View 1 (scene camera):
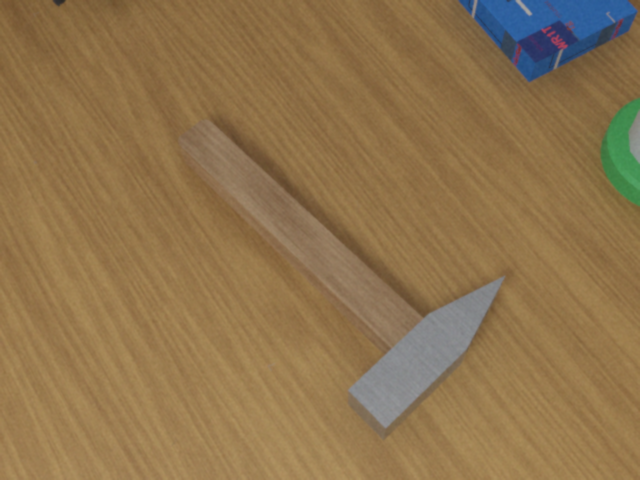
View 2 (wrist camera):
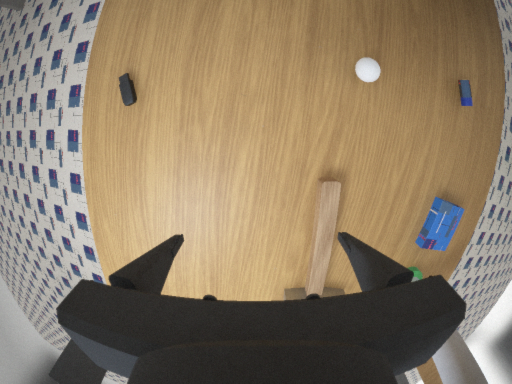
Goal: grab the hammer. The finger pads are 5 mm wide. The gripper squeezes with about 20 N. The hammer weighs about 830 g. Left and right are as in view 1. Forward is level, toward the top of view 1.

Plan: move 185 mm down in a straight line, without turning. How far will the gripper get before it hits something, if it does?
About 179 mm
